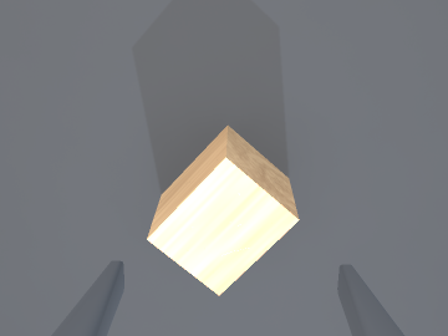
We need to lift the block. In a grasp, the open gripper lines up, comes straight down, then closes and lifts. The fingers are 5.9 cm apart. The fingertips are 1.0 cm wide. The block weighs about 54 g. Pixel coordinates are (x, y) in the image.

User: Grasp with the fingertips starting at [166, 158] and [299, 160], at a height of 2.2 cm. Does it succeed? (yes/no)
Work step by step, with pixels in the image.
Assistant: Way in: clear.
The fingers overlap it by 2.3 cm from their tips.
They meet a corner or a slope.
That's too steep for friction to hold.
Answer: no
